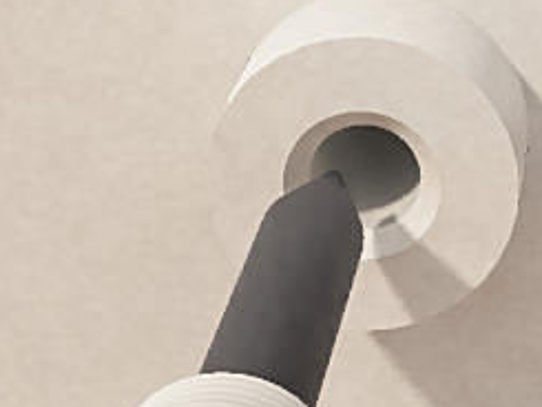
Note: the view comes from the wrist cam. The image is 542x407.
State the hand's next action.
Move the gripped component 1.7 mm right. Then slide it straight in.
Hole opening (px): [362, 185]
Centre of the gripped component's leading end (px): [333, 176]
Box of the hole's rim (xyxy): [305, 133, 418, 238]
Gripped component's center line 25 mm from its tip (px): [261, 380]
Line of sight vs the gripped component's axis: 24°
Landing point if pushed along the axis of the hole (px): [333, 175]
